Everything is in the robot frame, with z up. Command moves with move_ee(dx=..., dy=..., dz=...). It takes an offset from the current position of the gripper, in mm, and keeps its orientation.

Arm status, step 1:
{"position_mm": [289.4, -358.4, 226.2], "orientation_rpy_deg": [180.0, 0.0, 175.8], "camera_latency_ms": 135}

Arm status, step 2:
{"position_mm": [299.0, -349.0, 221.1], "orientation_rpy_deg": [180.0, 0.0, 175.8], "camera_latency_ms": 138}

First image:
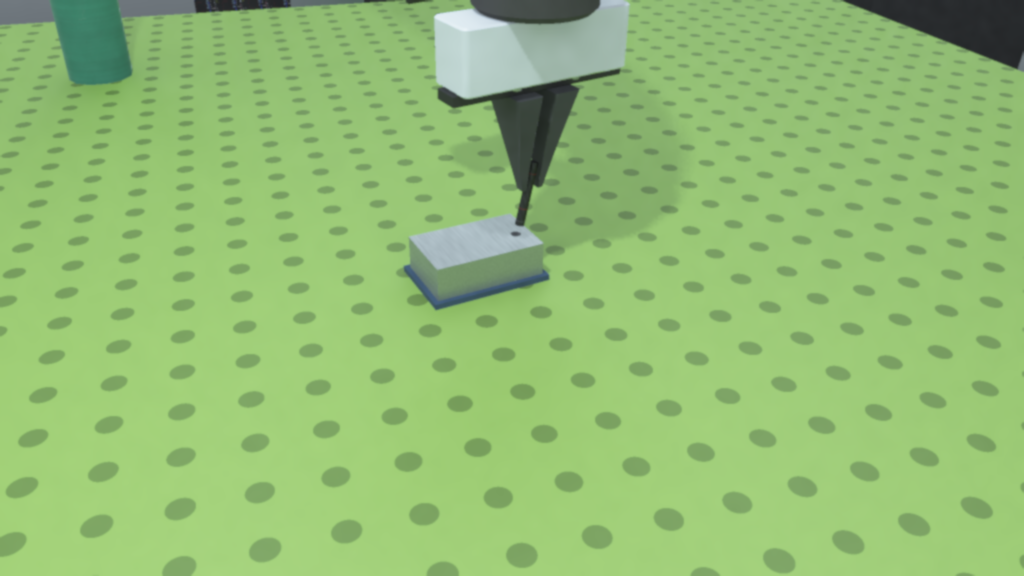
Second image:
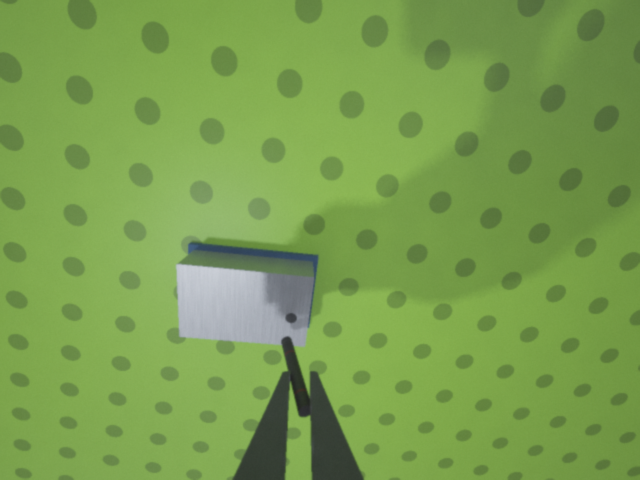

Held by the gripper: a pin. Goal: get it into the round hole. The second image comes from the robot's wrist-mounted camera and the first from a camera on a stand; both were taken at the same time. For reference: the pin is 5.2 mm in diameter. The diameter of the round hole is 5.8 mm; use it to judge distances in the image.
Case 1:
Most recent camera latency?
138 ms
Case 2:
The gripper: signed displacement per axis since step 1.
[9.6, 9.4, -5.1]
